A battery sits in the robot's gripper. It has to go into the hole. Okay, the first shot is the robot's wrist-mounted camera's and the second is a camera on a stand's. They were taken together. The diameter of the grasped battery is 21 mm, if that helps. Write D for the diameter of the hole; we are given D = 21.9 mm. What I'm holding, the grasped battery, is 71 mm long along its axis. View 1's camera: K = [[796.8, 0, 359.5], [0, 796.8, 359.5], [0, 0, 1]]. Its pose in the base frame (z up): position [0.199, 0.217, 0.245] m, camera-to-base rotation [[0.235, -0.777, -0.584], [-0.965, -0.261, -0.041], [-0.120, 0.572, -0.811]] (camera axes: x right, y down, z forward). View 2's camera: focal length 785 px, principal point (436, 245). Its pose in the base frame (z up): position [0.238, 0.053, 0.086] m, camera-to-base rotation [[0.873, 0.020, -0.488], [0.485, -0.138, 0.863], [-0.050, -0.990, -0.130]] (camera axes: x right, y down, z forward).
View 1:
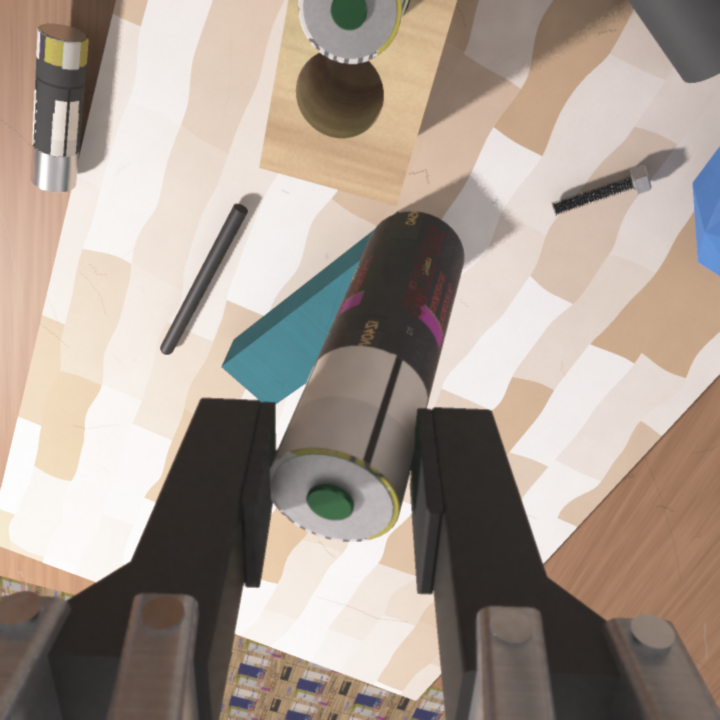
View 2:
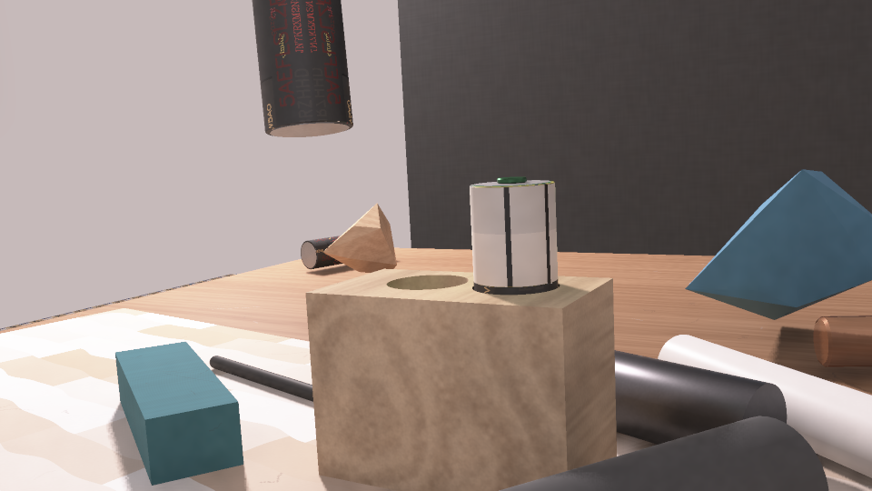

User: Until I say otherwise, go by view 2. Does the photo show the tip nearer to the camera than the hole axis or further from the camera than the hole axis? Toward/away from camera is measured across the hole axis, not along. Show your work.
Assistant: View 2: tip at (309, 130), hole at (427, 282)
View 1: tip at (416, 253), hole at (339, 94)
Let g be the gap along the axis, d the offset away from view 2's camera, and s the offset to the right in view 2
s ≈ -27.3 mm
In view 2 it looks 37.7 mm out along the axis: 0.98 g + 0.17 d + 0.01 s = 37.7
In view 1 it looks 29.0 mm across the axis (right is positive): -0.69 d - 0.72 s = 29.0
Solving: g = 41.1 mm, d = -13.5 mm
Answer: Nearer

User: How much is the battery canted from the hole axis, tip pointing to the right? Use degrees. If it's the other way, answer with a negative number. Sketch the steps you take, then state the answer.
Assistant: Tip at (309, 130)
20 mm back along its center line: (301, 47)
If it were straight, that would be at (303, 45)
The difference has a component of 3.2 px to the left
At about 4.24 px/mm, that's 3.2 / 4.24 = 0.8 mm
Its back end leans asin(0.8 / 20) = 2° that way, so its tip points to the right
Answer: +2

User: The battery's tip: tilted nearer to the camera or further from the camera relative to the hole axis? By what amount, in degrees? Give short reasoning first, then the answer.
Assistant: If it were straight, the battery would be seen about 91° from end-on
It's seen about 99° from end-on
Its back end leans 99 - 91 = 8° further from the camera, so its tip points nearer to the camera
Answer: 8° nearer

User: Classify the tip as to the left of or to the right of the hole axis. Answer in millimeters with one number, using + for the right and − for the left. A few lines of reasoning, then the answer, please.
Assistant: Tip at (309, 130), hole at (427, 282)
Gap along the axis ≈ 41.0 mm
Pushed straight in, it lands at (321, 298)
Its miss has a component of 106.5 px to the left
Scale that way ≈ 3.91 px/mm
Offset = 106.5 / 3.91 = 27.2 mm
Answer: -27.2
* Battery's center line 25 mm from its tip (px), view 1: (392, 322)
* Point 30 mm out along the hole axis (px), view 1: (320, 137)
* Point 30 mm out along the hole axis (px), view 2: (421, 169)
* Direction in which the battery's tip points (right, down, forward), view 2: [0.10, 1.00, -0.01]
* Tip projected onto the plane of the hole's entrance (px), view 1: (426, 179)
